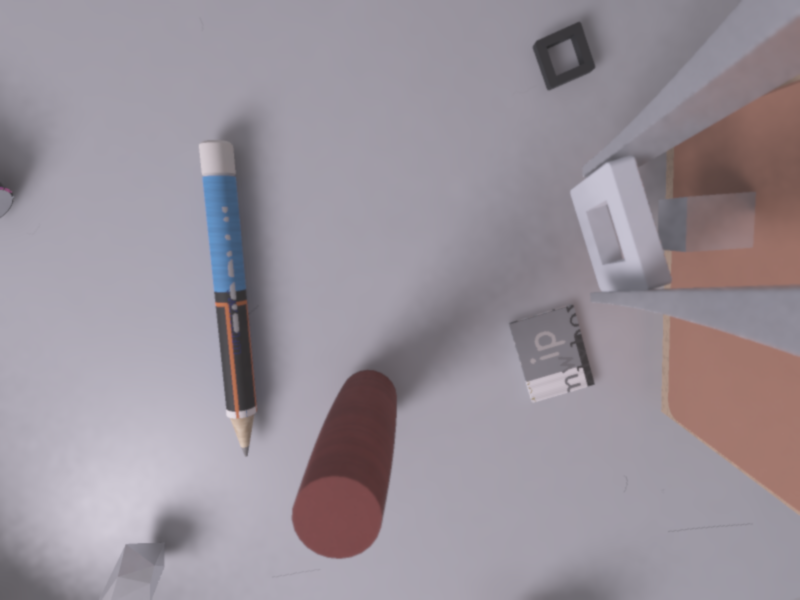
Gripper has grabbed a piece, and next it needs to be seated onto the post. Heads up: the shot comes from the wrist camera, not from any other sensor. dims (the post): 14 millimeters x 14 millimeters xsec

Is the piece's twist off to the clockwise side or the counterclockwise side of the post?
counterclockwise
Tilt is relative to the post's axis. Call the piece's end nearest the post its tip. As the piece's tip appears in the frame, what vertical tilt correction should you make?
Tip tilted down
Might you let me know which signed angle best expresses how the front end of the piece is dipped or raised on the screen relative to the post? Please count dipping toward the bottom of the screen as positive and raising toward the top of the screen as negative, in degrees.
-13°
